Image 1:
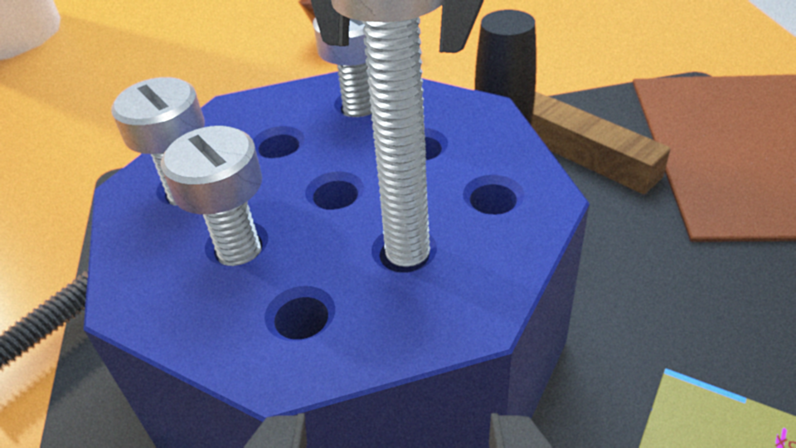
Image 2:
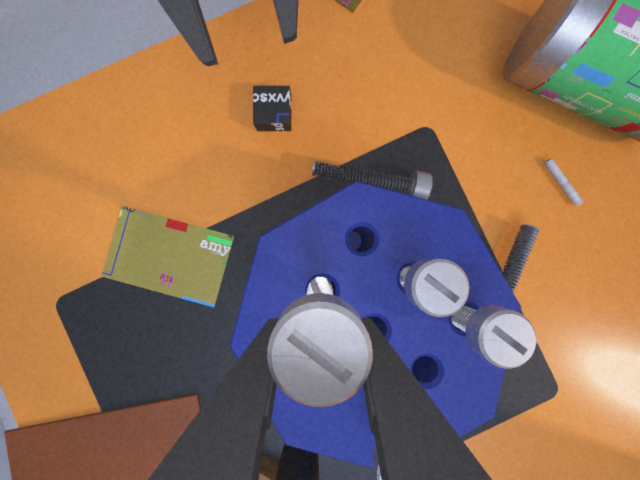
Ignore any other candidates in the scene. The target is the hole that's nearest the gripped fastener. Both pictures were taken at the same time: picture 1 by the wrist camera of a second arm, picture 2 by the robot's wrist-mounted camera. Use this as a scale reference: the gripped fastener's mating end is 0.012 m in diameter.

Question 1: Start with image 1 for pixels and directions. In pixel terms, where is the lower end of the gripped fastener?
[407, 252]

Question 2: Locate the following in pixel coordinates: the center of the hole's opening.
[404, 248]

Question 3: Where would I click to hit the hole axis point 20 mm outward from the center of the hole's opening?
[399, 191]

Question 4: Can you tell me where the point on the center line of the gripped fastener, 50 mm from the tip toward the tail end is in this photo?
[395, 85]

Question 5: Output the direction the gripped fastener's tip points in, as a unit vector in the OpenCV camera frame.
[0.06, 0.75, 0.66]

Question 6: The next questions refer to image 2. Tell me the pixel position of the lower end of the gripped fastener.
[319, 288]

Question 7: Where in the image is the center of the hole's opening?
[322, 290]

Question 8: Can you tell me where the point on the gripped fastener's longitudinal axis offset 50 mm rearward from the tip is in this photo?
[319, 316]

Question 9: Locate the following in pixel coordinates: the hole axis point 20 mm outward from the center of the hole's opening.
[322, 298]

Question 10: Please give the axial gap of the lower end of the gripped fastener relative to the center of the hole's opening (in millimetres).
0 mm

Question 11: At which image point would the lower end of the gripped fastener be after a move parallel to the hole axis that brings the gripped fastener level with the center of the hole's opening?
[319, 288]

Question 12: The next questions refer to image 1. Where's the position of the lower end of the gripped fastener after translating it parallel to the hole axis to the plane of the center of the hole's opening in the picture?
[407, 252]

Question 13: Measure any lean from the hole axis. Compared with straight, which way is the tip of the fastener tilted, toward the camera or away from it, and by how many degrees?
Toward the camera, 2°

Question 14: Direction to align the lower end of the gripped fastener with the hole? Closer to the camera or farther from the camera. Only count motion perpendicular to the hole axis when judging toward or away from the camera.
farther

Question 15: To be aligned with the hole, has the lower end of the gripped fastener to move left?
yes

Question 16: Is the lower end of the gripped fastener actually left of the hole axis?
no
